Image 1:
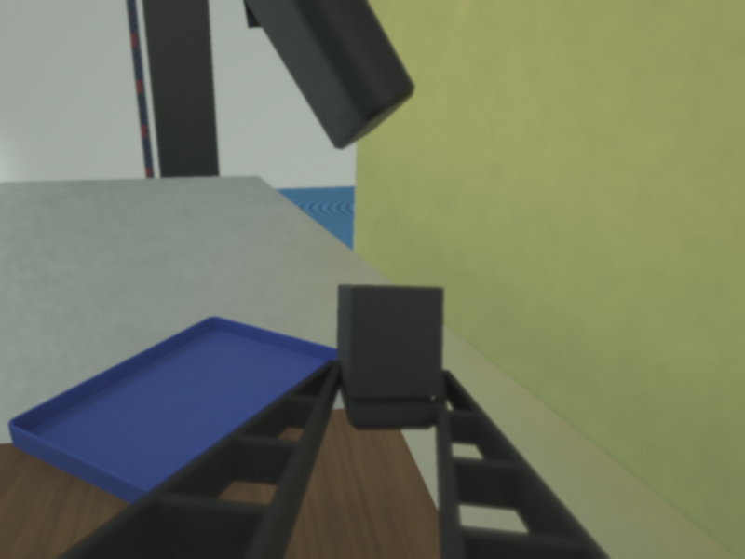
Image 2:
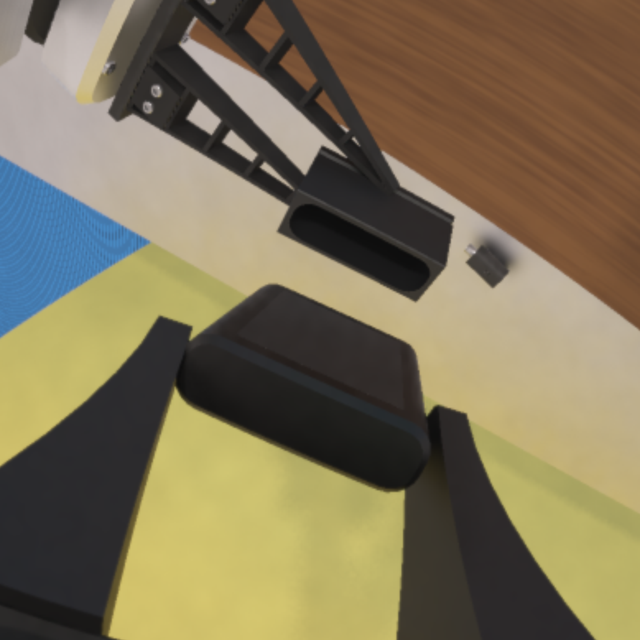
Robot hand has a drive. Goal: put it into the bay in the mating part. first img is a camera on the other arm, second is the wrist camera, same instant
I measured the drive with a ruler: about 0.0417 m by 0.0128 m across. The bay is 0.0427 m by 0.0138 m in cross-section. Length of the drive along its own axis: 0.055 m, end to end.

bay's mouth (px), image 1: (381, 285)
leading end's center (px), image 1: (372, 126)
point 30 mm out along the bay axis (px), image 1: (384, 154)
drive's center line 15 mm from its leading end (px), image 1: (337, 66)
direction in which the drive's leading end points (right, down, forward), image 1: [0.52, 0.83, 0.19]
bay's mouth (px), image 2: (359, 249)
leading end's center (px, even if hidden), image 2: (333, 336)
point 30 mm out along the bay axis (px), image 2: (334, 324)
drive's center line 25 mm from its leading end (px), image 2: (321, 365)
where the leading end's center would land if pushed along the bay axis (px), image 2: (364, 242)
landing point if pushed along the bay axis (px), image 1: (369, 284)

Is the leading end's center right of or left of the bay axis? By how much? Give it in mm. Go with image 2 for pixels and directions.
0.6 mm right

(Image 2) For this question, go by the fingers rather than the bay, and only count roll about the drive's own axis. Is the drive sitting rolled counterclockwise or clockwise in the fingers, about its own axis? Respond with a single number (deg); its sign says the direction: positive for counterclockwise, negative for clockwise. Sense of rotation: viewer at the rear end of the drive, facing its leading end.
-3

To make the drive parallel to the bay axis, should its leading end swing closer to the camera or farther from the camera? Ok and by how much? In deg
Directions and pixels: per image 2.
35 degrees closer

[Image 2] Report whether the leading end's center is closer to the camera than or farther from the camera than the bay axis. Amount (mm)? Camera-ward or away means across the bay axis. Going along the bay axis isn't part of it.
2.7 mm closer

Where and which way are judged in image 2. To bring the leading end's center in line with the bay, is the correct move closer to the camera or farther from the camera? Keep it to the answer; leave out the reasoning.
farther

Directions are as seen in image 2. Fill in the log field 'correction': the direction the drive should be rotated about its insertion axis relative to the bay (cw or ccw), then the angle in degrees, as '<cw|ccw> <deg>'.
cw 6

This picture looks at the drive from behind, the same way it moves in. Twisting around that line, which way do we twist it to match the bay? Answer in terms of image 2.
Clockwise.

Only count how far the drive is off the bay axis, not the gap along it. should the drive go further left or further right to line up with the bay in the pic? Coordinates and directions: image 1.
further right

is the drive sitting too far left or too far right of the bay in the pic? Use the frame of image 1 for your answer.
too far left

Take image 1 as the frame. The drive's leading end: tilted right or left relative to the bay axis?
right
